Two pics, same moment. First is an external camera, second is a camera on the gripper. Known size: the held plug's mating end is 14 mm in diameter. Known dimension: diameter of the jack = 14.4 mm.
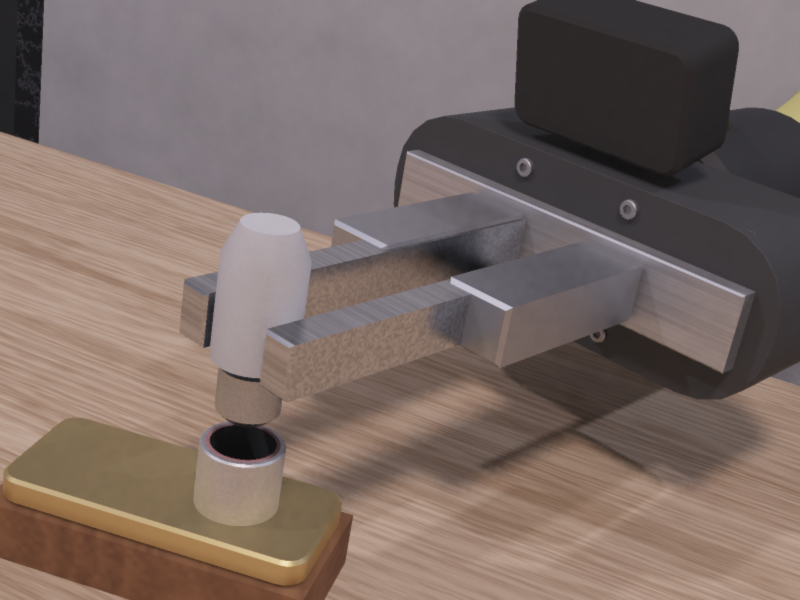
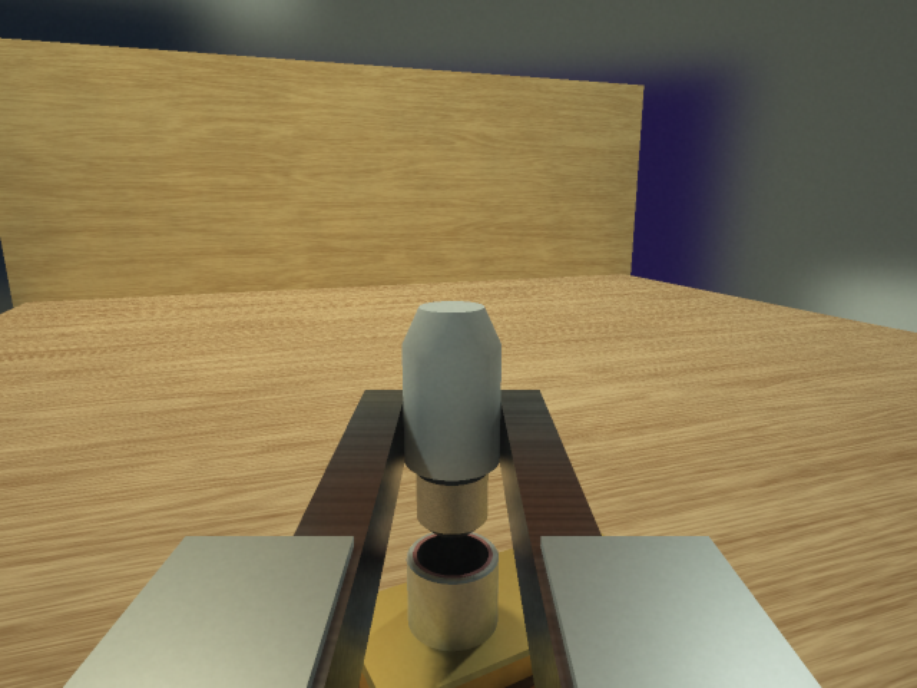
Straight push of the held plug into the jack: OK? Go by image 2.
Yes. It's lined up and straight, so guide it straight in.
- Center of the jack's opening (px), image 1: (243, 442)
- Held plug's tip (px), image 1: (246, 415)
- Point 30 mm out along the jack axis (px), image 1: (258, 315)
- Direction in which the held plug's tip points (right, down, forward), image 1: [-0.16, 0.91, 0.39]
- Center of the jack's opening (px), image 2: (452, 553)
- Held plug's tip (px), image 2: (452, 524)
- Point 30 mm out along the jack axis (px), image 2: (452, 412)
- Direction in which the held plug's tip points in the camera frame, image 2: [0.00, 0.97, 0.24]
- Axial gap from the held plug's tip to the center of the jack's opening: 6.6 mm
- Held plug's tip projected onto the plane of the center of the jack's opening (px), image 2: (452, 553)
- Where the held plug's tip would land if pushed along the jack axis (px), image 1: (243, 442)
